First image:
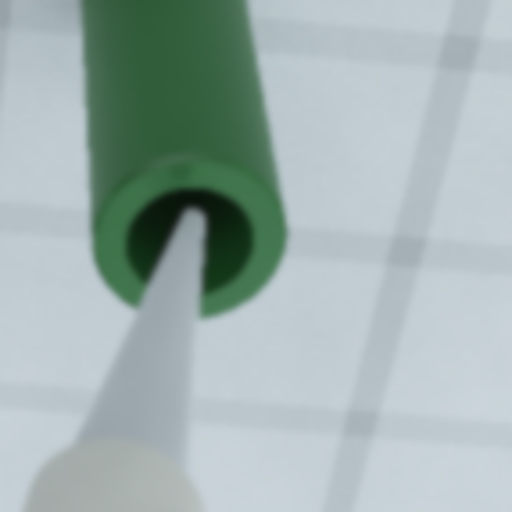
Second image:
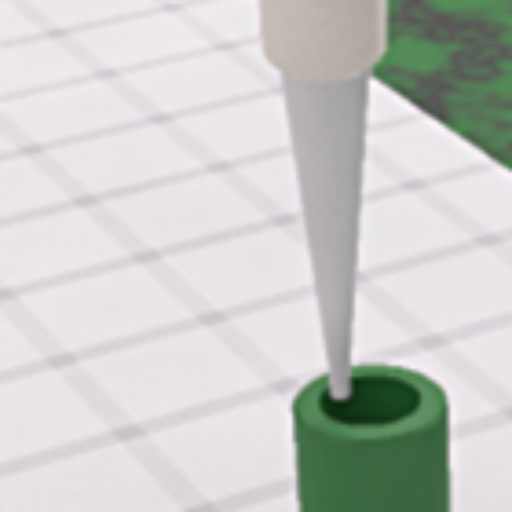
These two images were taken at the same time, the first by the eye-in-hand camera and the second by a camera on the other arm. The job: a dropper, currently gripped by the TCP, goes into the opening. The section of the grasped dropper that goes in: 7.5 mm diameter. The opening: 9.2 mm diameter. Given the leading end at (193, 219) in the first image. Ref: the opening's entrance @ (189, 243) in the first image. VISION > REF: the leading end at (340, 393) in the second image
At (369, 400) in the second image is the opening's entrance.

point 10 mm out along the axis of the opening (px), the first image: (198, 325)
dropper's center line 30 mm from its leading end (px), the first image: (133, 448)
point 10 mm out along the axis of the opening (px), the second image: (365, 300)
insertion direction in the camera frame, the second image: [0.03, 0.89, 0.46]
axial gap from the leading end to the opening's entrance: 1.8 mm
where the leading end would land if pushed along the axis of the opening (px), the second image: (341, 411)
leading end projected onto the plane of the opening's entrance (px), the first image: (191, 206)
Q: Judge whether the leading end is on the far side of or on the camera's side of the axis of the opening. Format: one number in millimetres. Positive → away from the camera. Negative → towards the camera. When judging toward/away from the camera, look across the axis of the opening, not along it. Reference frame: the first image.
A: -3.0
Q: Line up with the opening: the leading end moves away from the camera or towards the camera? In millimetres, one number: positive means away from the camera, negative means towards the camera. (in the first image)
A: 3.0
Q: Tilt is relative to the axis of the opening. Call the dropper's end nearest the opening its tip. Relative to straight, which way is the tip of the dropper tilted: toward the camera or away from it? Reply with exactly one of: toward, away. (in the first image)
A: away
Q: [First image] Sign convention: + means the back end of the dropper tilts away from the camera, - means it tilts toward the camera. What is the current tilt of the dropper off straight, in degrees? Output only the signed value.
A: -8
